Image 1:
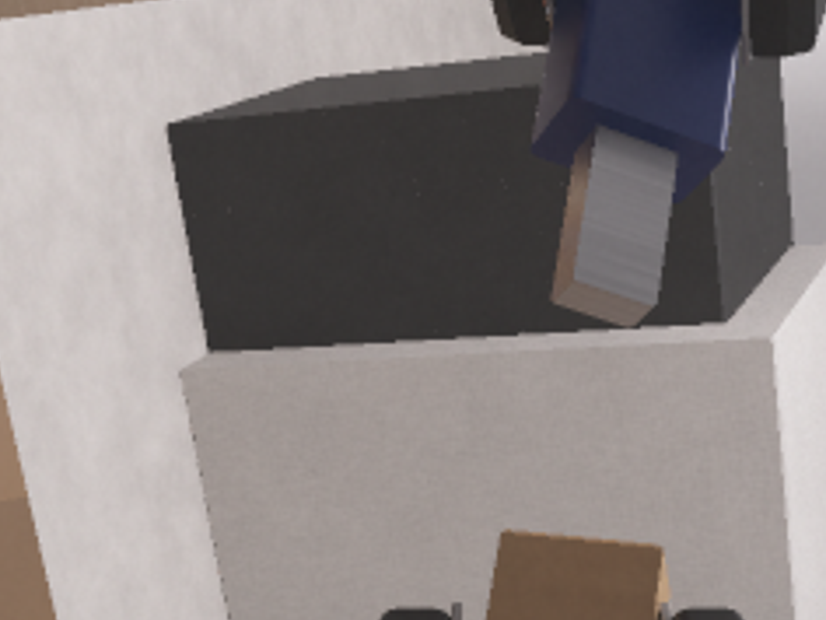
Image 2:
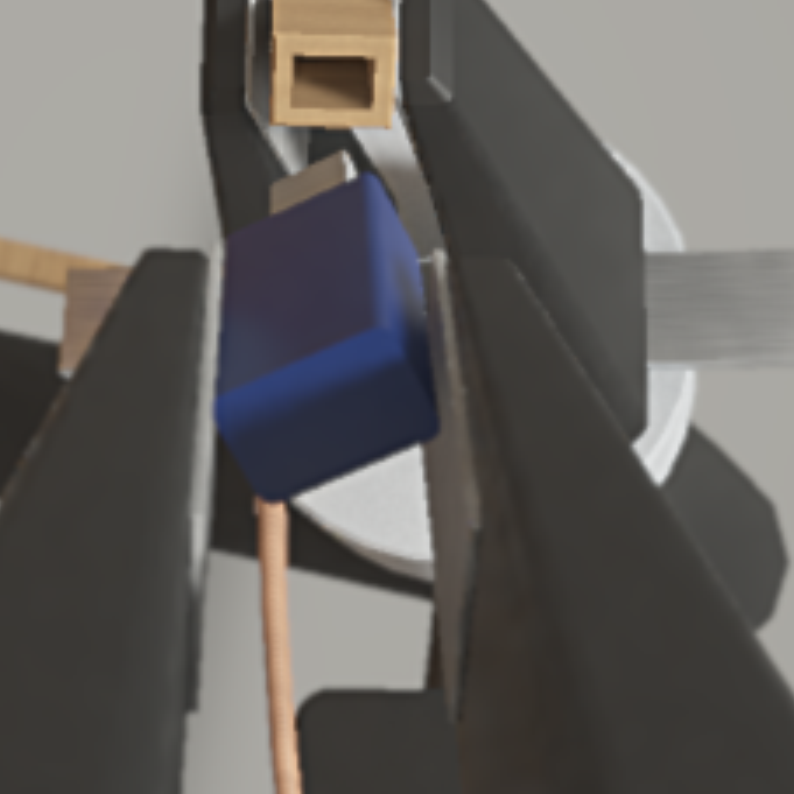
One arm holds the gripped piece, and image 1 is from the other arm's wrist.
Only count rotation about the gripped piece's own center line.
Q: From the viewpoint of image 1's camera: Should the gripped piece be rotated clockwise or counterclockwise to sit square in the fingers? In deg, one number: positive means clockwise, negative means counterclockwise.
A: -29
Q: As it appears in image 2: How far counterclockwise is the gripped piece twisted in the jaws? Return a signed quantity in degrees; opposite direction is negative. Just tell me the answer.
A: 29
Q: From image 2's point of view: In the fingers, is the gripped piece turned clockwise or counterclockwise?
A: counterclockwise
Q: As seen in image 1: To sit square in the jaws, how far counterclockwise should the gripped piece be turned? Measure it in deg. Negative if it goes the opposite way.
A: 29
